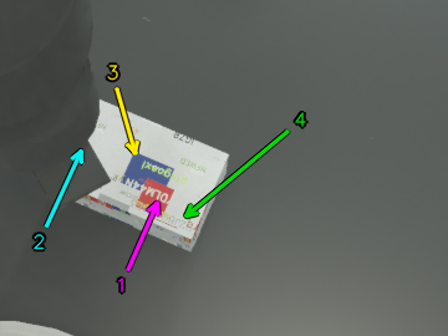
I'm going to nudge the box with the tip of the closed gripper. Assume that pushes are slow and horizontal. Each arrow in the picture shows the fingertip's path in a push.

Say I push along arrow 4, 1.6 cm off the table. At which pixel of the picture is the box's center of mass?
(139, 174)

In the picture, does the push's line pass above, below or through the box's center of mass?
Below it

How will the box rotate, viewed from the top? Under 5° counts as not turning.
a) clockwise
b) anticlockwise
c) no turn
a
